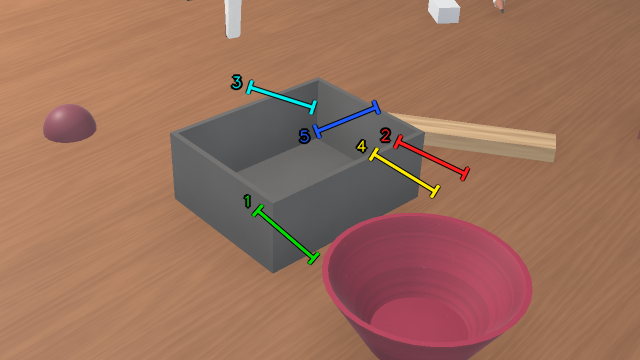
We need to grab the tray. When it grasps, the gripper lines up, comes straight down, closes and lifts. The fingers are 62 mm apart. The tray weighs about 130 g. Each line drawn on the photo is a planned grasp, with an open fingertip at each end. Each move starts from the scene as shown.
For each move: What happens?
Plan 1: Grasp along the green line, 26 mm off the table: It's held firmly, and lifts cleanly.
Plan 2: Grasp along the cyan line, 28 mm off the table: A finger hits the tray on the way in.
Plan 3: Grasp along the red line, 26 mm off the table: The fingers miss it, and close on air.
